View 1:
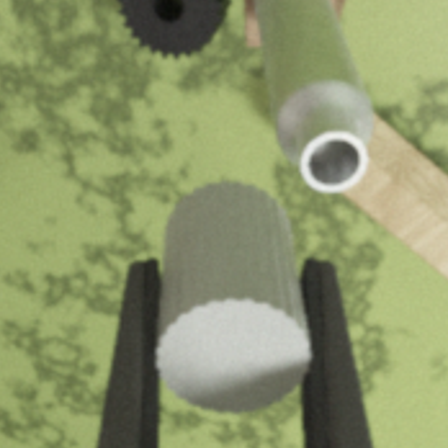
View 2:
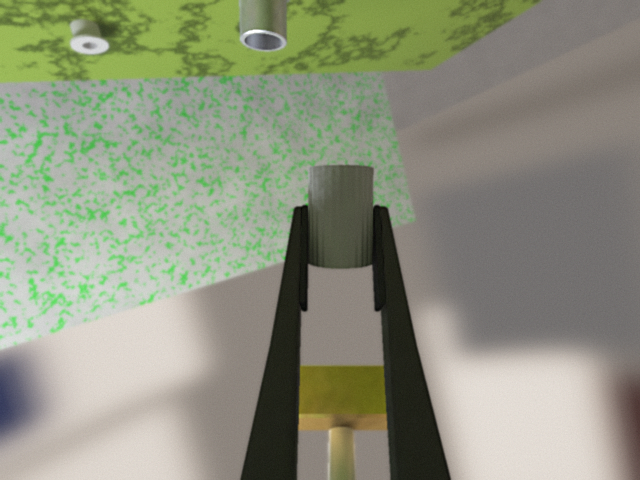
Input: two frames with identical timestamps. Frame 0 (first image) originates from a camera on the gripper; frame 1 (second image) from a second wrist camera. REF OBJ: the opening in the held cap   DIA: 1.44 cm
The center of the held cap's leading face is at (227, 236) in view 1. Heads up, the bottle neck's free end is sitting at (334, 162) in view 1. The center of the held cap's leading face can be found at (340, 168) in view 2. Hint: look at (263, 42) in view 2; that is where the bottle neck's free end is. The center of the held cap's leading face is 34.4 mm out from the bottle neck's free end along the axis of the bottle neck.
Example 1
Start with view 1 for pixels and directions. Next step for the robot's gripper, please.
Shift the held cap 20 mm to the right and 10 mm away from the viewer. Then guide it straight on.
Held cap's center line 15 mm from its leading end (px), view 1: (230, 293)
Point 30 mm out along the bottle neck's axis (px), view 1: (357, 248)
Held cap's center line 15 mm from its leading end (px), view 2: (340, 217)
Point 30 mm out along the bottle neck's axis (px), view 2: (265, 151)
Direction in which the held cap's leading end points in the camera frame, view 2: [0.00, -0.99, -0.10]
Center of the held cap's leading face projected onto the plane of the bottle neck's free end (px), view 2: (341, 49)
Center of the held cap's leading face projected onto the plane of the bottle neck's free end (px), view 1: (222, 138)
